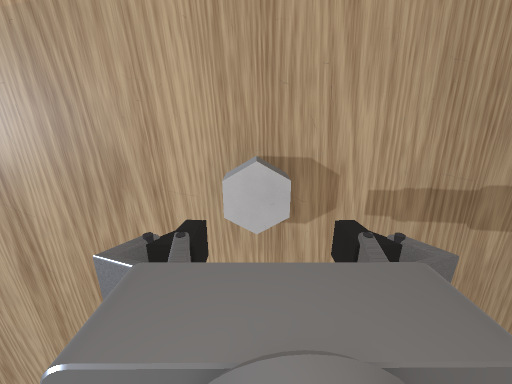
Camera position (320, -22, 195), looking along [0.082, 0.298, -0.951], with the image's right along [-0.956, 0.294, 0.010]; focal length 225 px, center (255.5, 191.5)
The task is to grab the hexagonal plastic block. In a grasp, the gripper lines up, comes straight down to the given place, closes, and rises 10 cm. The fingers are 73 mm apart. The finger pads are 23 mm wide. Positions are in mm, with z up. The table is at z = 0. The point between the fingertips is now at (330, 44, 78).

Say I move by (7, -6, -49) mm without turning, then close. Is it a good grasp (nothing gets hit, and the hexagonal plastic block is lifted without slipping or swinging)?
No.
